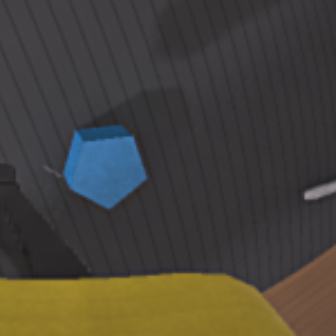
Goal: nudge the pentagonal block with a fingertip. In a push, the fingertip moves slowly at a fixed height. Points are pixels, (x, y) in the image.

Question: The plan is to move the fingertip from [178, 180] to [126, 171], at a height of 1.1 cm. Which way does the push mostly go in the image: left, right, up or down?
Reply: left

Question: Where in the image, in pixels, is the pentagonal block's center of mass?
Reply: [104, 164]

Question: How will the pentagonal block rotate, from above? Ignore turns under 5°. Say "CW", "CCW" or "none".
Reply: none
